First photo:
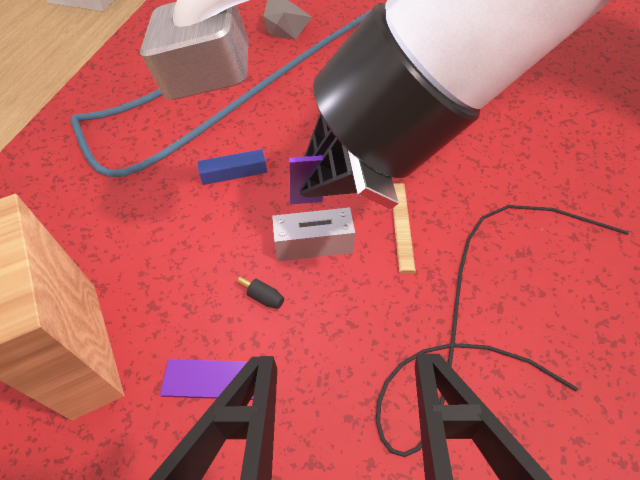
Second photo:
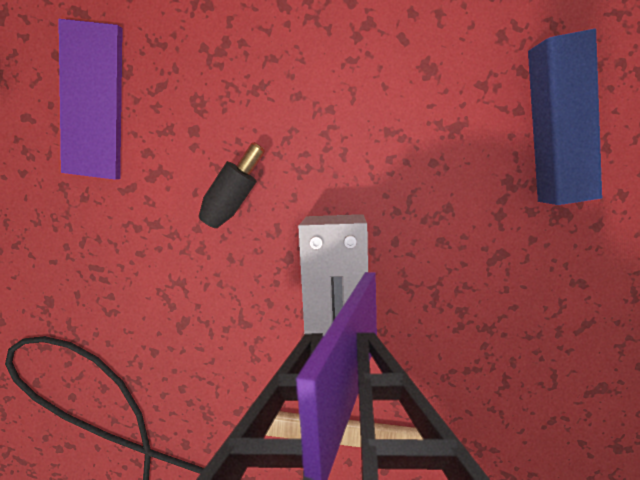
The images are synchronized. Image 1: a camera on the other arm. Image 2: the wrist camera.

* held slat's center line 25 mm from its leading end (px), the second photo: (350, 350)
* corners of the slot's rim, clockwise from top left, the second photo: (330, 277), (341, 277), (344, 341), (333, 341)
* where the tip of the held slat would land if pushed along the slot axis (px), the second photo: (368, 294)
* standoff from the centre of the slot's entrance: 11 mm
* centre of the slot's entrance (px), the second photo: (337, 309)
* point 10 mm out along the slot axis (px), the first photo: (315, 213)
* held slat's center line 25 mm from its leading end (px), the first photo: (307, 183)
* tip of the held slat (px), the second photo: (371, 306)
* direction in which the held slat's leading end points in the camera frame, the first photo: [-0.06, 0.36, 0.93]

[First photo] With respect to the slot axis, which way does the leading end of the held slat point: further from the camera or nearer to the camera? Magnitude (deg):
14 deg further
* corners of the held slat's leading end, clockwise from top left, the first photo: (289, 200), (321, 197), (322, 202), (289, 204)

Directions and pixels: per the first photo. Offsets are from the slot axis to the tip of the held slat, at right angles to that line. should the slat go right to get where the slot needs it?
yes
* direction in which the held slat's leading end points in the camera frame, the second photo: [0.31, -0.23, 0.92]
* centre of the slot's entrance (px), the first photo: (315, 223)
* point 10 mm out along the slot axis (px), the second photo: (336, 322)

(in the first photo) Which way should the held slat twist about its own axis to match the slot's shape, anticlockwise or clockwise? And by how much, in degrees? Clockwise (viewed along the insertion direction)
0 deg
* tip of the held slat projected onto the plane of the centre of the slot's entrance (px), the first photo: (306, 211)
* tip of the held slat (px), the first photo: (305, 201)

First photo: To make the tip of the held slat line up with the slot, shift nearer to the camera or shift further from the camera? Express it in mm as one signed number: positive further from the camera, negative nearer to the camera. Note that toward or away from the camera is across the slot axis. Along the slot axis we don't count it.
-10

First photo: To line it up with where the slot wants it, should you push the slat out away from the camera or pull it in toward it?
Pull in

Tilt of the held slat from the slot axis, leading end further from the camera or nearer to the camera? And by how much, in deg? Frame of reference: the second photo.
2 deg nearer

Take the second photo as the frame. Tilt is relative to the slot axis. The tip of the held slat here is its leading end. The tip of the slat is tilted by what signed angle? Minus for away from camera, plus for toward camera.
+2°
